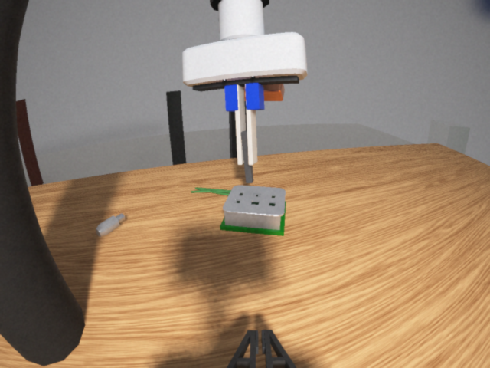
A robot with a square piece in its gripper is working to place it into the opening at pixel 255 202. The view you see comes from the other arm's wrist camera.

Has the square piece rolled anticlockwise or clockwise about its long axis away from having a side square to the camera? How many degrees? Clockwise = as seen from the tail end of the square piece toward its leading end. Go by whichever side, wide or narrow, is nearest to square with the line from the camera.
Hard to tell from this view: probably between 61 deg clockwise and 6 deg anticlockwise. I'd look again from closer, or from another side.

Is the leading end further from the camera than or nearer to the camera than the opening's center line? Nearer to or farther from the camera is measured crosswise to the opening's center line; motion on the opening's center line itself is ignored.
further

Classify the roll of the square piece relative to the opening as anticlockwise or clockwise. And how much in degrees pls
Unclear from this view: probably between 33 deg clockwise and 34 deg anticlockwise. I'd look again from closer, or from another side.

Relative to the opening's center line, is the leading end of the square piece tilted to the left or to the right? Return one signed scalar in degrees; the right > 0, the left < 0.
5
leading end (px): (249,182)
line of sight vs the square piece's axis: 66 deg
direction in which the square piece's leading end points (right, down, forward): [0.10, 0.90, 0.42]
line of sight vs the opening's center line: 61 deg
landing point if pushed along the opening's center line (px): (249,188)
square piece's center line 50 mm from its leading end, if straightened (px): (250,144)
